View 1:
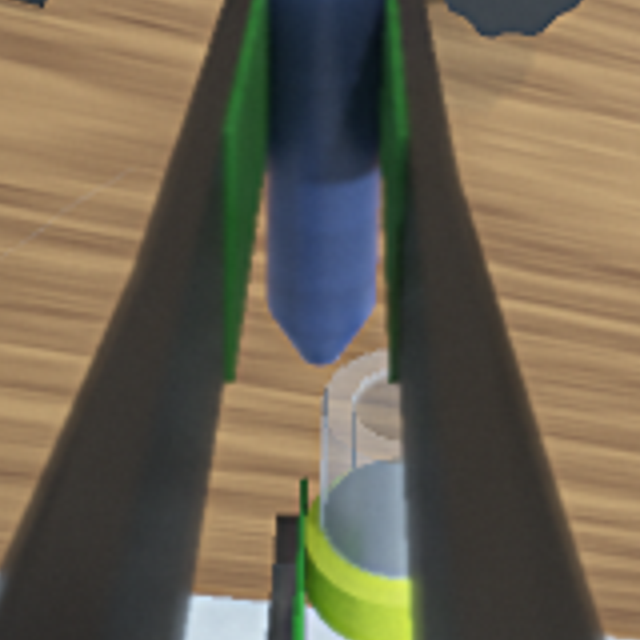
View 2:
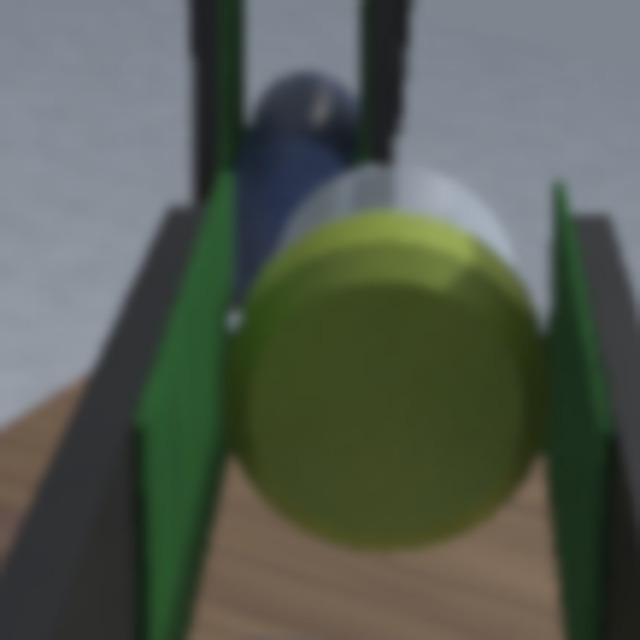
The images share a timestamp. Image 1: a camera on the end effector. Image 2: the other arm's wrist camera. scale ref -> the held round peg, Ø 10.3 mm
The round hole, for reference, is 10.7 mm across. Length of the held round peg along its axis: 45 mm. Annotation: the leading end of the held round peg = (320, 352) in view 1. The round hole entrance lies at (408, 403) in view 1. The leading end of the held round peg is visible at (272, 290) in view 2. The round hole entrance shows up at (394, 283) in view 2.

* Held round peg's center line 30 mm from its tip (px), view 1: (325, 80)
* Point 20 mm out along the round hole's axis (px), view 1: (416, 229)
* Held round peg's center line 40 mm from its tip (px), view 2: (304, 143)
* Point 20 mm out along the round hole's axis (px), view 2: (398, 202)
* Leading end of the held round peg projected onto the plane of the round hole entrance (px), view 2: (268, 310)
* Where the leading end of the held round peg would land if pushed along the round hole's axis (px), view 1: (319, 387)
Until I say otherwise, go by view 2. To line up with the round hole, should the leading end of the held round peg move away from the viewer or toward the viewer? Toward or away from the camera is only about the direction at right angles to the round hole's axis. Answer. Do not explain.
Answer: Toward
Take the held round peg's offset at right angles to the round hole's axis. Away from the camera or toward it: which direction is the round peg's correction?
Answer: Toward the camera.
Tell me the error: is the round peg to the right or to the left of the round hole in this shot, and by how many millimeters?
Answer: To the left, 8 millimeters
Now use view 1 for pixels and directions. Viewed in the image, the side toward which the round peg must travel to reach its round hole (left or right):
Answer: Right
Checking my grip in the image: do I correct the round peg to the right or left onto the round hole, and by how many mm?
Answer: Right, 9 mm
